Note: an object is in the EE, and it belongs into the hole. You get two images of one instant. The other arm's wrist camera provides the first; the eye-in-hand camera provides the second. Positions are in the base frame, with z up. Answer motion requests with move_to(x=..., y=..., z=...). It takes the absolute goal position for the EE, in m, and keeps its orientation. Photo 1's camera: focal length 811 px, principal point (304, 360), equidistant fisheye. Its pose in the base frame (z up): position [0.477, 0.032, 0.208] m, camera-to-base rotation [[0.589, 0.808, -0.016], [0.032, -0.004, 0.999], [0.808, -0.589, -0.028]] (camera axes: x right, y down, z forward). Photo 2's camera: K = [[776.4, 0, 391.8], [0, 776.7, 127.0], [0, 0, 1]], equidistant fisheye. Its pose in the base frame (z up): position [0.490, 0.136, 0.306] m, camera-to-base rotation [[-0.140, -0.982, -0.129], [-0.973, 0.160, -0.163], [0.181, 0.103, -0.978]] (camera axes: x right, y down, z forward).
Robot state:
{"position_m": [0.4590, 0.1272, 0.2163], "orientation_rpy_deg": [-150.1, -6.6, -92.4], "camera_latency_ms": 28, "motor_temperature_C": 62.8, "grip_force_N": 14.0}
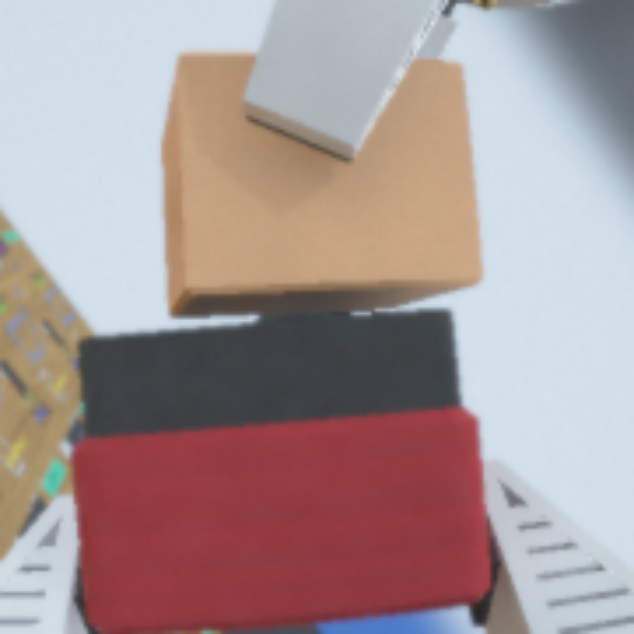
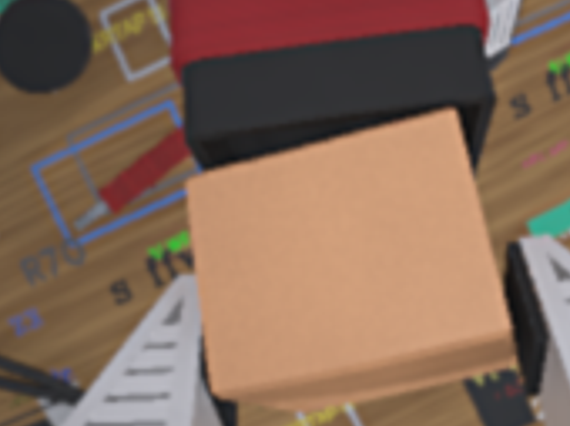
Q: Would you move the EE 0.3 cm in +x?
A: move_to(x=0.4620, y=0.1272, z=0.2163)
